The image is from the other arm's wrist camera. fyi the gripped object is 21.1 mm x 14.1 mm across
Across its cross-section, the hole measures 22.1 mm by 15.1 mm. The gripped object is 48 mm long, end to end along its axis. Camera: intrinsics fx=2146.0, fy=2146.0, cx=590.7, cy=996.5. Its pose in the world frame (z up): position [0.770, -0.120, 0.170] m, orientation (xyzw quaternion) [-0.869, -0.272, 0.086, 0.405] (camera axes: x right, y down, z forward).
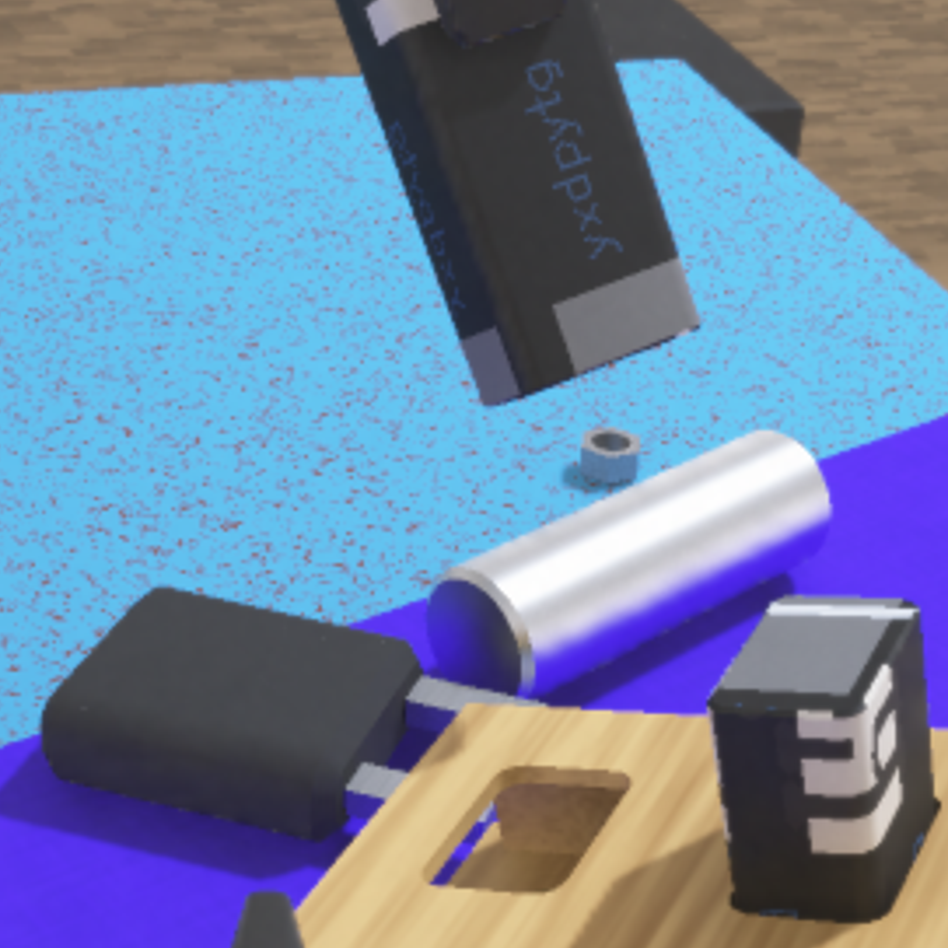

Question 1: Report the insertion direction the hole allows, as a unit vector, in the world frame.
[0.24, 0.05, -0.97]
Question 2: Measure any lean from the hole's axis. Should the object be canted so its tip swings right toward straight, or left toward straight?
Left
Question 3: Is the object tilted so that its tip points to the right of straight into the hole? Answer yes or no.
yes
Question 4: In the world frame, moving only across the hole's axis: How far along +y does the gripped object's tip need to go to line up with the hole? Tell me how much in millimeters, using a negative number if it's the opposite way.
-34.8
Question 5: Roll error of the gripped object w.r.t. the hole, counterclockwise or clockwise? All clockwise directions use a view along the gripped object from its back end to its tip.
clockwise
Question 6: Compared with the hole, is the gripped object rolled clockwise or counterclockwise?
clockwise
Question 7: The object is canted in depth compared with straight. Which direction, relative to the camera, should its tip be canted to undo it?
Away from the camera
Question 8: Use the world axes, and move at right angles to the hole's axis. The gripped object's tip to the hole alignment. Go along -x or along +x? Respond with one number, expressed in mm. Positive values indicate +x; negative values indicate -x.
9.1
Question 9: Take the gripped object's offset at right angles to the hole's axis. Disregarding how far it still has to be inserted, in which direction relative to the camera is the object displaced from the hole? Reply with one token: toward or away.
away
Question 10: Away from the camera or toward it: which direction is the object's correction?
Toward the camera.
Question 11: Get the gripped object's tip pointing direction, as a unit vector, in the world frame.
[0.54, -0.09, -0.84]
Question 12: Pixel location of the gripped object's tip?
[592, 369]
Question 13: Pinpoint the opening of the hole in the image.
[528, 826]
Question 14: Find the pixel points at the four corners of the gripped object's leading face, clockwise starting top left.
[483, 410], [649, 344], [705, 326], [531, 395]
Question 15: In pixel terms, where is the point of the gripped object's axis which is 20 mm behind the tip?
[523, 169]
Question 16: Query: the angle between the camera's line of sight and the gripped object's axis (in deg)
88
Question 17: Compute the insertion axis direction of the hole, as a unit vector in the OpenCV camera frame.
[0.16, 0.80, 0.58]
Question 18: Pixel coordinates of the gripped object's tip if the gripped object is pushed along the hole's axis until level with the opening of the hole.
[638, 649]
